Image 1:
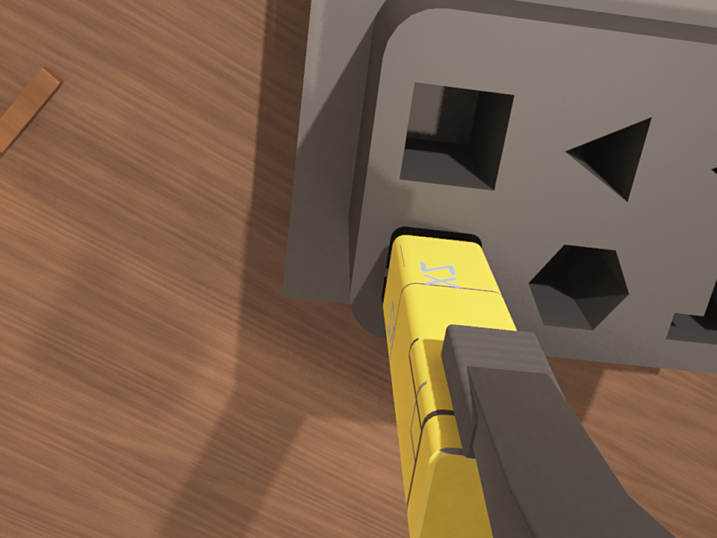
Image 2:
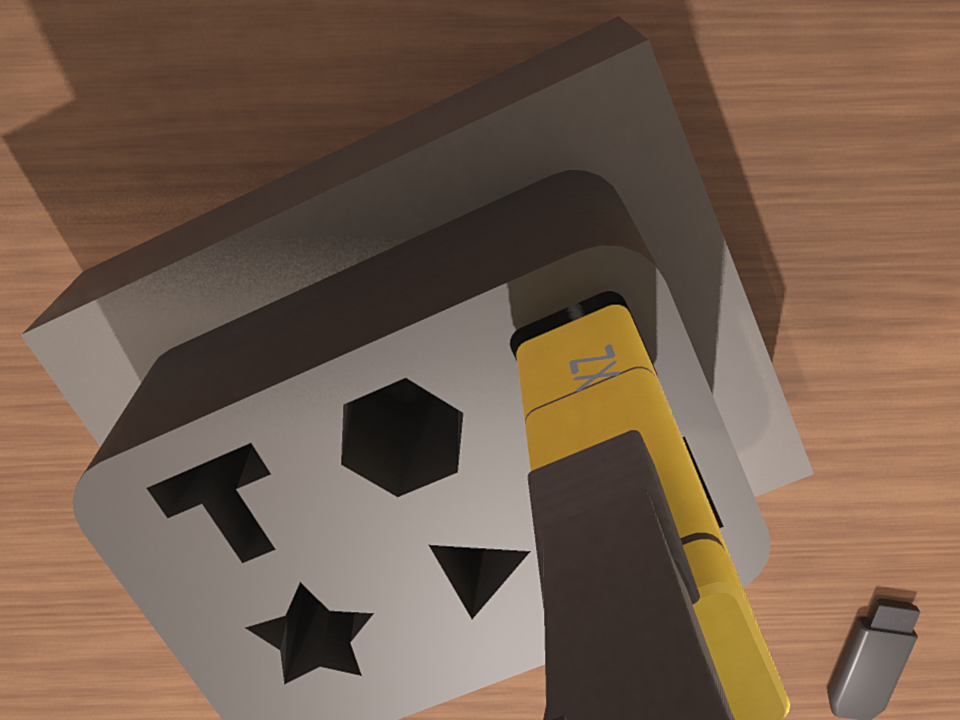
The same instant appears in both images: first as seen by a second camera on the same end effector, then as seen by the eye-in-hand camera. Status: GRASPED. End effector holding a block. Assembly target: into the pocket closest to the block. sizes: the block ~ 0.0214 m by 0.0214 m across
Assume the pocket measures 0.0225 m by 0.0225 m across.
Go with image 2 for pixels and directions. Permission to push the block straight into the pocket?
Yes. It's lined up and straight, so slide it straight in.

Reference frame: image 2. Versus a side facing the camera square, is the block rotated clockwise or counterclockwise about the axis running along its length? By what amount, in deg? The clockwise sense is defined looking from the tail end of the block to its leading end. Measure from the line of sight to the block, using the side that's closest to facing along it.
counterclockwise, 9°
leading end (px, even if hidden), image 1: [431, 278]
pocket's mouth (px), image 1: [431, 272]
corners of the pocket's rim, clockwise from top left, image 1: [392, 224], [484, 235], [467, 317], [379, 307]
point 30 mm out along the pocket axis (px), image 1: [446, 331]
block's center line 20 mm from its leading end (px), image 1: [441, 317]
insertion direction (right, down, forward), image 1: [-0.02, -0.41, 0.91]
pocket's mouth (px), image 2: [584, 361]
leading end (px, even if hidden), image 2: [589, 372]
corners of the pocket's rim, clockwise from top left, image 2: [503, 334], [618, 285], [663, 387], [552, 433]
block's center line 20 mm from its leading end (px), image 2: [603, 424]
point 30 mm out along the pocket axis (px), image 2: [606, 440]
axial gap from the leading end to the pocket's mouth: 4.3 mm
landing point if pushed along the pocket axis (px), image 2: [586, 362]
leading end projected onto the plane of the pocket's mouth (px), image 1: [429, 271]

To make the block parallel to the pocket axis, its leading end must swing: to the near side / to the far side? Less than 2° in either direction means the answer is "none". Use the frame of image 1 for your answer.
none
